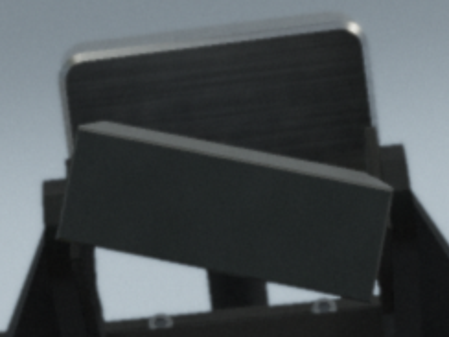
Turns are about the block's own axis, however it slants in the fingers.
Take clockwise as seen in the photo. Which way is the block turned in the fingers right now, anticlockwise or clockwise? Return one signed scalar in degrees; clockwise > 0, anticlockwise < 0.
17
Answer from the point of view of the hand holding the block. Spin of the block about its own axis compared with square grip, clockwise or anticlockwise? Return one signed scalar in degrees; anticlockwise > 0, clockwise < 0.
17
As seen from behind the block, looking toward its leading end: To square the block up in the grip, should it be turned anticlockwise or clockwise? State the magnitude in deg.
clockwise, 17°
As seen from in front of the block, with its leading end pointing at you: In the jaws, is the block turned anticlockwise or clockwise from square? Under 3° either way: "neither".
clockwise
